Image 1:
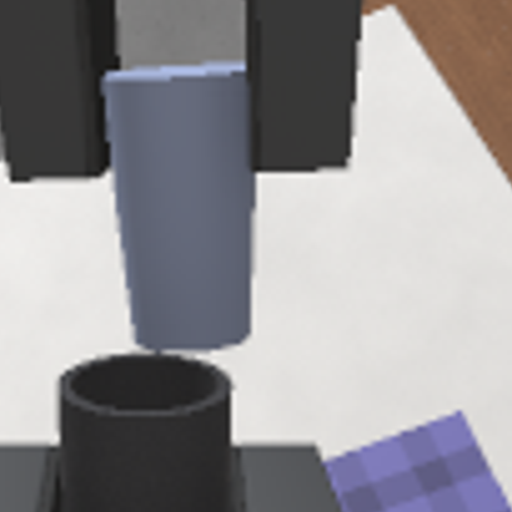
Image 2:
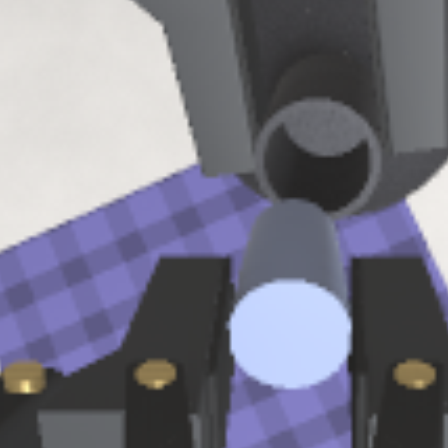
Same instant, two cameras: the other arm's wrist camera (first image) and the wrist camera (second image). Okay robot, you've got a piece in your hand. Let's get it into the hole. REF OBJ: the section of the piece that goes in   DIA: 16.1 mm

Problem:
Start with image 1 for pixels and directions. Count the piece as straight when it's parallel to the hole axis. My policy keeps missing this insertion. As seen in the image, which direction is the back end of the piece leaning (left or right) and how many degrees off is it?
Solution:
Left, 3 degrees
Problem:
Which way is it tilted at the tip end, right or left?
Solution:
right
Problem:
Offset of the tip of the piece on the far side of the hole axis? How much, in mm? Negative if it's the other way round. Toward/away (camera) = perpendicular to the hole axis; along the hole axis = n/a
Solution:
11.7
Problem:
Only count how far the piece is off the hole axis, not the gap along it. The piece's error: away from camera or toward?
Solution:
Away from the camera.
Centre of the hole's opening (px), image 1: (144, 382)
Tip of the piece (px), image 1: (191, 337)
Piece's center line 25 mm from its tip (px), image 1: (181, 118)
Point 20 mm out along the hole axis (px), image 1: (142, 203)
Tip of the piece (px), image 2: (293, 239)
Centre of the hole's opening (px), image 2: (317, 162)
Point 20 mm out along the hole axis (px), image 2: (308, 207)
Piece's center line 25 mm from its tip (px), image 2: (290, 317)
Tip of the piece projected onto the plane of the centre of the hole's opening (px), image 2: (294, 236)
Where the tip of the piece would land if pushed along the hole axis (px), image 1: (191, 347)
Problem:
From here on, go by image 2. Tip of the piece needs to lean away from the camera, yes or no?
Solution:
Yes
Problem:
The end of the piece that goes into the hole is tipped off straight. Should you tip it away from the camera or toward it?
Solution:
away
